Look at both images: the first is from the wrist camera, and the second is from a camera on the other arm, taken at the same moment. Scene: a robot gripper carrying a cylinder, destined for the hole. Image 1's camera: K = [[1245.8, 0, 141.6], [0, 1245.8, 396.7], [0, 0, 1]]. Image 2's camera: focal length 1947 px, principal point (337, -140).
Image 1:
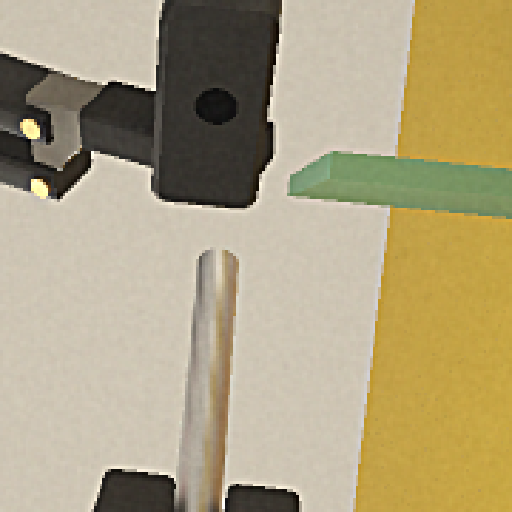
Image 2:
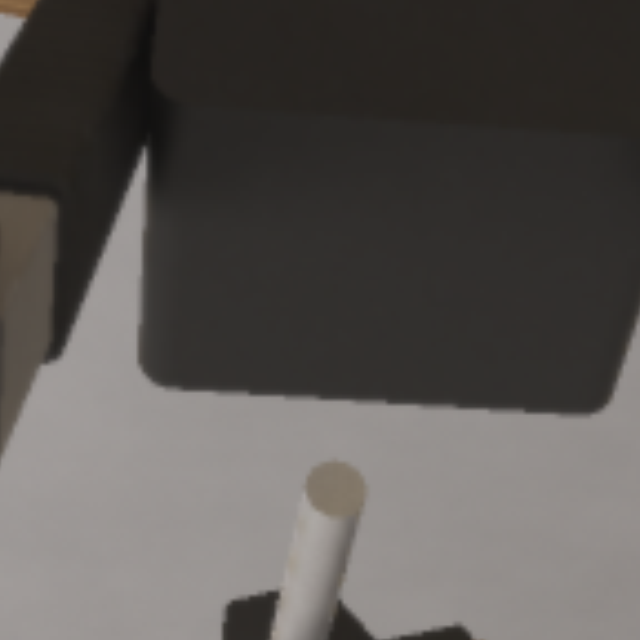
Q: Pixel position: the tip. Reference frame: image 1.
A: (218, 264)
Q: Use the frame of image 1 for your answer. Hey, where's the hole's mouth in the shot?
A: (216, 106)
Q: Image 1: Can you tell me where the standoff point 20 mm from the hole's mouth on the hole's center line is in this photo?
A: (207, 182)
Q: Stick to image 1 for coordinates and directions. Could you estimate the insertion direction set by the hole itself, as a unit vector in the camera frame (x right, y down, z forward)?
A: [0.11, -0.75, 0.65]
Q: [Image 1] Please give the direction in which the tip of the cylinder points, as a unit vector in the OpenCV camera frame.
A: [0.10, -0.77, 0.63]
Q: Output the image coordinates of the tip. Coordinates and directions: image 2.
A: (336, 489)
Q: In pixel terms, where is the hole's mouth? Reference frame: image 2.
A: (404, 309)
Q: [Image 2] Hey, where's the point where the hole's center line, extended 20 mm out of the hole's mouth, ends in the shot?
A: (379, 434)
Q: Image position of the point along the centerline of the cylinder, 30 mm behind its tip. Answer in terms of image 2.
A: (301, 626)
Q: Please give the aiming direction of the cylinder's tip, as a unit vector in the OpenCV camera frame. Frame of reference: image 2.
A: [0.13, -0.73, -0.67]
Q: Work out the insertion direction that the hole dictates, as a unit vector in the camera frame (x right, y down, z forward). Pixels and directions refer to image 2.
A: [0.10, -0.74, -0.66]
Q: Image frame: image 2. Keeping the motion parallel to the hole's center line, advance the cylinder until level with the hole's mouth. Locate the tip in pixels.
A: (373, 278)
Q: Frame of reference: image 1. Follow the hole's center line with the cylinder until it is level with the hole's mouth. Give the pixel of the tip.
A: (233, 121)
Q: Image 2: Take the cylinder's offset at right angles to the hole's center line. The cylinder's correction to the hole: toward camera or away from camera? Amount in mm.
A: Toward camera, 3 mm.
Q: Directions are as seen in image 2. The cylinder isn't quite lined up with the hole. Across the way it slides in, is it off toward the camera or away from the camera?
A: away
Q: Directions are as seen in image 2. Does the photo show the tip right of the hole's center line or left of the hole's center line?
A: Left
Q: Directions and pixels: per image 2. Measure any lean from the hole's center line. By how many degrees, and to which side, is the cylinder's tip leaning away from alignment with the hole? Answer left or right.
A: 2 degrees, right
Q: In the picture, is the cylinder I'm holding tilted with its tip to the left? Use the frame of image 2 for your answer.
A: No
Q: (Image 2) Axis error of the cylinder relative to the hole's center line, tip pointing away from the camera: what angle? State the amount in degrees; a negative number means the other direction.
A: -1
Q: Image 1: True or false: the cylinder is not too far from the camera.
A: False
